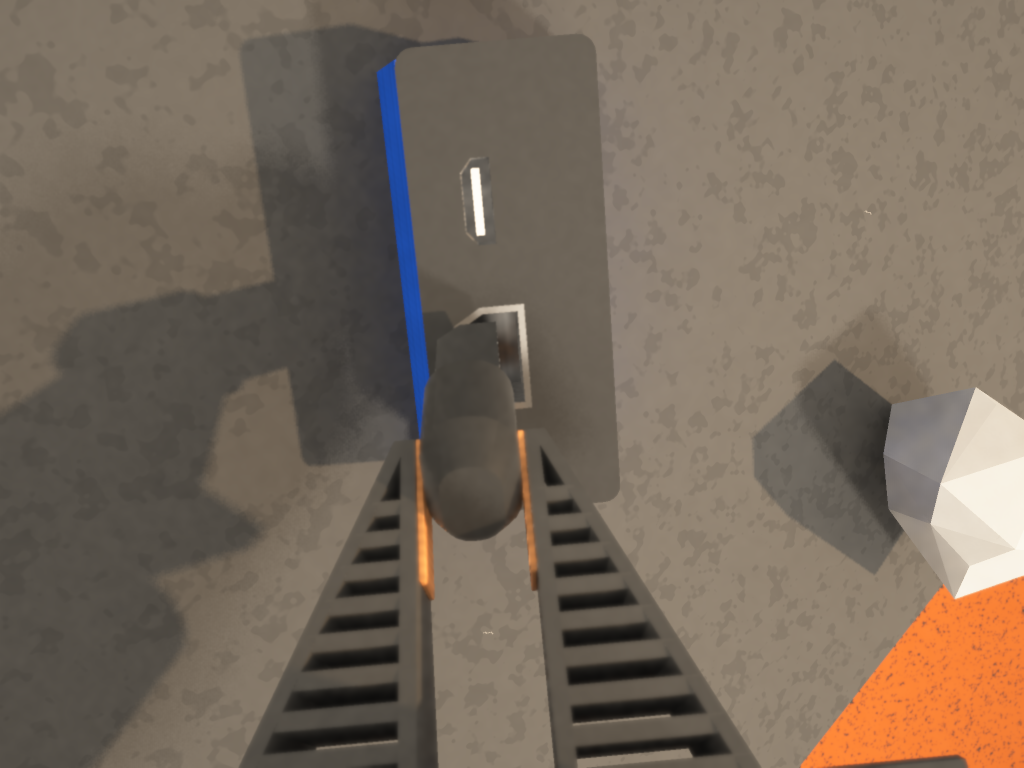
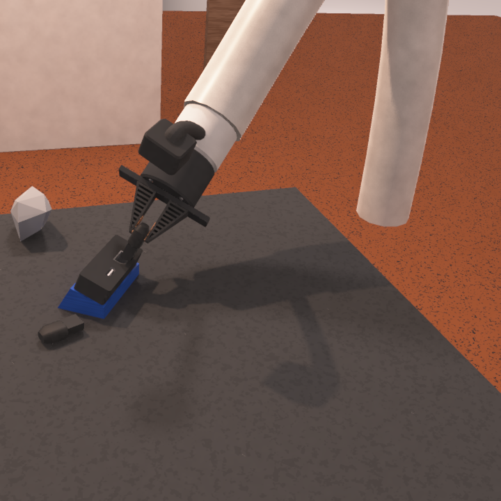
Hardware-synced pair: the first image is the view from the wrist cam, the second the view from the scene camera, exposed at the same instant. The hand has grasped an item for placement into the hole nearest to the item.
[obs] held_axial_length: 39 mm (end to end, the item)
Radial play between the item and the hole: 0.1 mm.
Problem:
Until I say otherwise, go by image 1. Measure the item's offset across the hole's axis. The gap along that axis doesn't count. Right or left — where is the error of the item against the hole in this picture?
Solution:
Left
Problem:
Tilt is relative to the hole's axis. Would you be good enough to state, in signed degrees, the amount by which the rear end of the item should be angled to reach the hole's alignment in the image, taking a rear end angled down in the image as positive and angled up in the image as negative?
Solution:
-16°
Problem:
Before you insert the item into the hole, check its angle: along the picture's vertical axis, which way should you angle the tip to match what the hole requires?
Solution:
Down
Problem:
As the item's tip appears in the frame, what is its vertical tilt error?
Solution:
Tip tilted up
